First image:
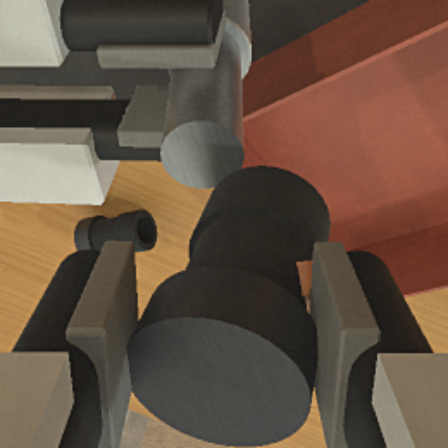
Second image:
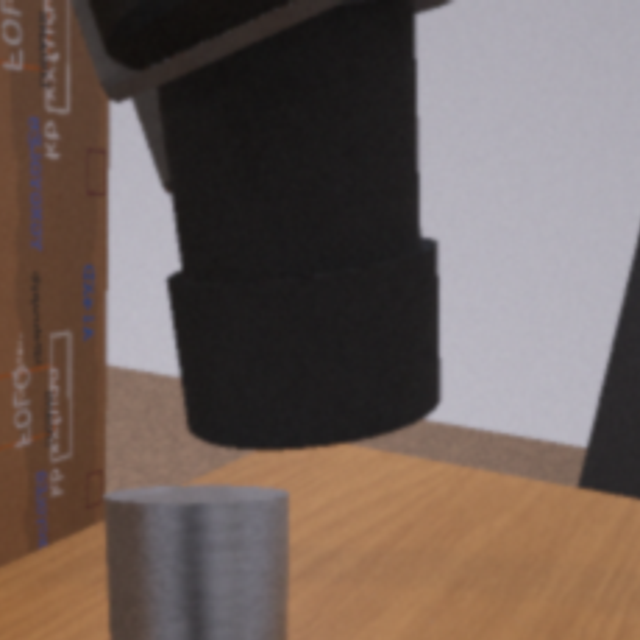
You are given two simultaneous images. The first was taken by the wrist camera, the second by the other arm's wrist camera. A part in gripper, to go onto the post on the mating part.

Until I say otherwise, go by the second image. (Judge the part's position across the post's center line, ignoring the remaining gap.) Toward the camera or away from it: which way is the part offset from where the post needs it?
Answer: Away

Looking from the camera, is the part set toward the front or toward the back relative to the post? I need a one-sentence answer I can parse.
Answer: It is set toward the back.

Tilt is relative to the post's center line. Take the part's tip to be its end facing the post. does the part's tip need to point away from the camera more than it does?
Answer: no

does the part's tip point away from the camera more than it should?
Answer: yes

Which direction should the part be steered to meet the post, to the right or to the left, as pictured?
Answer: It should be steered to the left.

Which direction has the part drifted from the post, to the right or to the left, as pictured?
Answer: It has drifted to the right.

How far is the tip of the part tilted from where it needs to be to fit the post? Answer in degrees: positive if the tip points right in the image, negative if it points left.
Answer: +6°

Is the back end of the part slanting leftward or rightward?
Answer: It slants leftward.
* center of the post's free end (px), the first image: (202, 156)
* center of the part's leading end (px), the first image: (268, 218)
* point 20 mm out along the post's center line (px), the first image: (199, 212)
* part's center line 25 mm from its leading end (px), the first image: (246, 287)
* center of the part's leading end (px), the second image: (312, 411)
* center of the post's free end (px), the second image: (196, 493)
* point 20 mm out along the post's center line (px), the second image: (193, 295)
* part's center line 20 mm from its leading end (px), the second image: (297, 230)
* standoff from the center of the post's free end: 8.1 mm
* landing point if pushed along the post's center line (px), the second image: (311, 480)
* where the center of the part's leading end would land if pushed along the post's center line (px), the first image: (266, 197)

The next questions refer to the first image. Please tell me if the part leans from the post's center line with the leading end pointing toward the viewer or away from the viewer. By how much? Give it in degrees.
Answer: 6 deg away

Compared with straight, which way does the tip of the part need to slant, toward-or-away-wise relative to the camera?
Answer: Toward the camera
